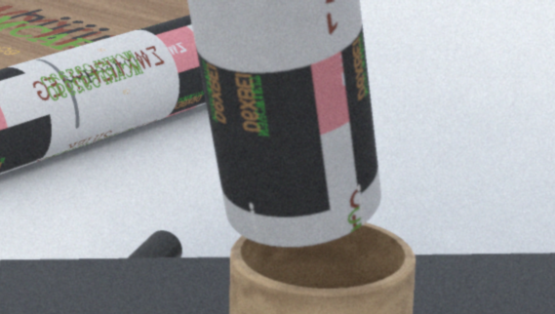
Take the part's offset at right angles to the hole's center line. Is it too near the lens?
Yes
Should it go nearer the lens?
No
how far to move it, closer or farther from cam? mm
farther, 1 mm
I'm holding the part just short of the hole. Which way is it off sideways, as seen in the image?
Left.
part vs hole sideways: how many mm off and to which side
3 mm, left
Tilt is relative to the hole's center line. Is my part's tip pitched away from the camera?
Yes.
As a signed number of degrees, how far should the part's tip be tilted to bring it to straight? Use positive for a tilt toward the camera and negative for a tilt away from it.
+11°
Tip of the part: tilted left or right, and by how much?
Right by 8°
